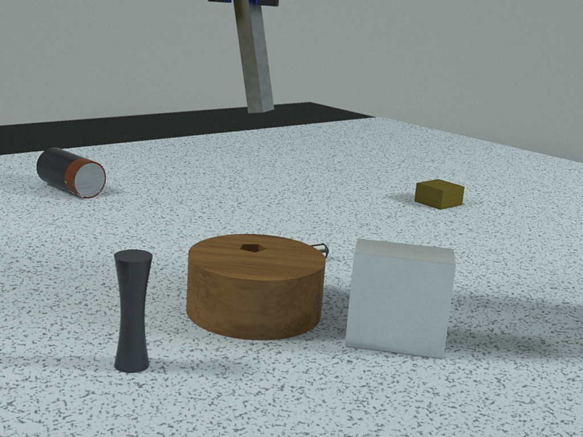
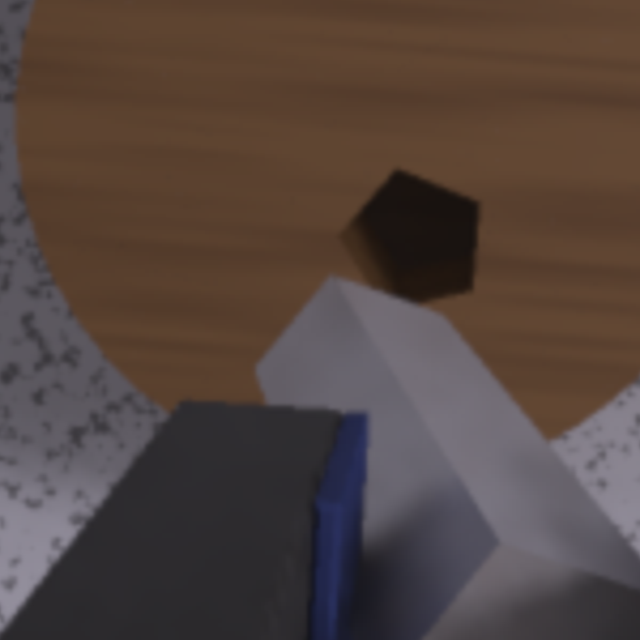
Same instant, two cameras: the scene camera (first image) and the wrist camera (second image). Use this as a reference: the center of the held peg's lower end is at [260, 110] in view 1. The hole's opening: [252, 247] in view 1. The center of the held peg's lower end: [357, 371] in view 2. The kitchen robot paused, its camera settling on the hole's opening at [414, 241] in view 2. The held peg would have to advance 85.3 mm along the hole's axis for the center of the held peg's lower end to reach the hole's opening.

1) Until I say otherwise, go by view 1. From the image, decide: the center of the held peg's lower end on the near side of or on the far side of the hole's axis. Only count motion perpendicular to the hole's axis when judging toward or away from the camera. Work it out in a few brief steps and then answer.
Tip at [260, 110], hole at [252, 247]
Gap along the axis ≈ 85.3 mm
Pushed straight in, it lands at [252, 248]
Its miss has a component of 1.2 px to the near side
Scale that way ≈ 0.53 px/mm
Offset = 1.2 / 0.53 = 2.3 mm
So: Near side

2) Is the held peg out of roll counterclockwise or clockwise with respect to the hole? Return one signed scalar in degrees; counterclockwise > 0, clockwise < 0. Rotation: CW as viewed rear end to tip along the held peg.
1

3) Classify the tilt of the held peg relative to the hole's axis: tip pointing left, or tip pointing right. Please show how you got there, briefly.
Tip at [260, 110]
50 mm back along its center line: [249, 23]
If it were straight, that would be at [265, 22]
The difference has a component of 16.5 px left
At about 1.77 px/mm, that's 16.5 / 1.77 = 9.3 mm
Its rear end leans asin(9.3 / 50) = 11° that way, so its tip points right
So: Right

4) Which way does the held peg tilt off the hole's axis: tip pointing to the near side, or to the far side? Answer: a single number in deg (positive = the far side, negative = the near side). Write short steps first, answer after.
If it were straight, the held peg would be seen about 80° from end-on
It's seen about 81° from end-on
Its rear end leans 81 - 80 = 1° to the far side, so its tip points to the near side
So: -1
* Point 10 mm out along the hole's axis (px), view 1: [253, 232]
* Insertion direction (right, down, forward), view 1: [-0.07, 0.95, 0.29]
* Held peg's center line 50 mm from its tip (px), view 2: [449, 535]
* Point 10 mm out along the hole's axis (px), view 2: [409, 255]
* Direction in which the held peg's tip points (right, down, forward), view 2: [-0.22, -0.10, 0.97]
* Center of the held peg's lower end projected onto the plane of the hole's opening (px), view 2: [415, 221]

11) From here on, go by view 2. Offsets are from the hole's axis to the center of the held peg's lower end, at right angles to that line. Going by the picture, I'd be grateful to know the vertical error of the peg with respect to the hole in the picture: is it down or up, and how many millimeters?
Up, 2.3 mm

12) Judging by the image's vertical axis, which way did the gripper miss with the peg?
Up
